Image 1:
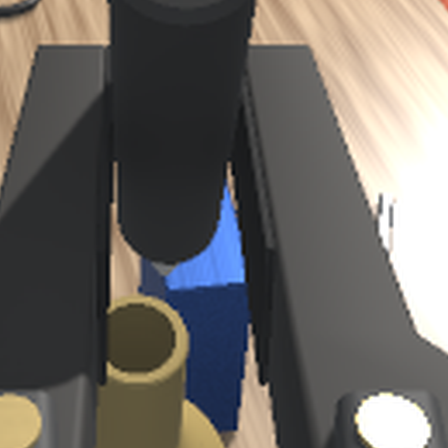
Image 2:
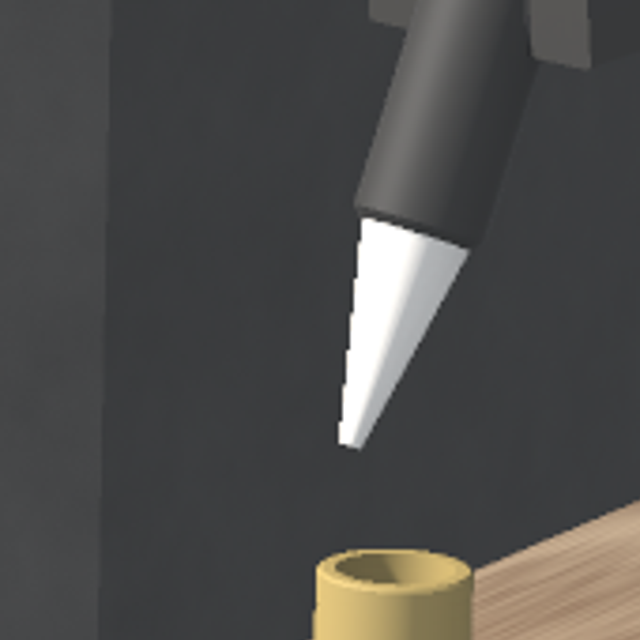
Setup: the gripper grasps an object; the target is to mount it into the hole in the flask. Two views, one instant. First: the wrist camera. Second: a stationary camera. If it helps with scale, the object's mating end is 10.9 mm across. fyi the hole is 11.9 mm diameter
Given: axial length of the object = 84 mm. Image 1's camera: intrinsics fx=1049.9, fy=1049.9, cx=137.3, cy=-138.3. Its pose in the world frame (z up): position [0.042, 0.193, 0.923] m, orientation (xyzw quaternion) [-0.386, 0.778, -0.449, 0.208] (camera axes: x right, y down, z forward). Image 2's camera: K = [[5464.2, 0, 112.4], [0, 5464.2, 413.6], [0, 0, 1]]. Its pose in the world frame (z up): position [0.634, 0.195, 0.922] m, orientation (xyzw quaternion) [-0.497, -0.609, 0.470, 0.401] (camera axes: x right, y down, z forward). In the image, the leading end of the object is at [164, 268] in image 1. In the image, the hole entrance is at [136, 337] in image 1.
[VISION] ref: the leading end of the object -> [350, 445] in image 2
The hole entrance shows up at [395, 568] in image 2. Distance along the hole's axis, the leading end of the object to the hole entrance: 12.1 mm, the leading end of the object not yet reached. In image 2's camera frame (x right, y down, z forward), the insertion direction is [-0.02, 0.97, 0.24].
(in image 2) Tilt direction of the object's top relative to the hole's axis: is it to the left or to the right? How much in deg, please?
Right, 15°
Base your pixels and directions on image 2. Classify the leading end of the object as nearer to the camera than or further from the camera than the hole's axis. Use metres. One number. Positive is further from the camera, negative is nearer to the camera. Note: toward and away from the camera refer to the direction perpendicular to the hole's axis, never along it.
0.001
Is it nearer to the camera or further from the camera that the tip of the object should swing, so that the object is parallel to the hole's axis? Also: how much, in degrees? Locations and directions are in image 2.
Further, 14°
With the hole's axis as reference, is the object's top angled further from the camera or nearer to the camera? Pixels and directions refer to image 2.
Further
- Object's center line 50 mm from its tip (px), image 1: [173, 122]
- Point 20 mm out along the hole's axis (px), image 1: [139, 248]
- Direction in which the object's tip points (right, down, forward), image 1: [0.00, 0.62, 0.78]
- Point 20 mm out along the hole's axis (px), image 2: [402, 370]
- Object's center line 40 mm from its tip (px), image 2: [472, 55]
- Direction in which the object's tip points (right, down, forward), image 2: [-0.30, 0.95, 0.01]
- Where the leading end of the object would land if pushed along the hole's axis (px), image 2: [346, 565]
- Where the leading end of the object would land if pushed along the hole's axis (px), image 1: [161, 320]
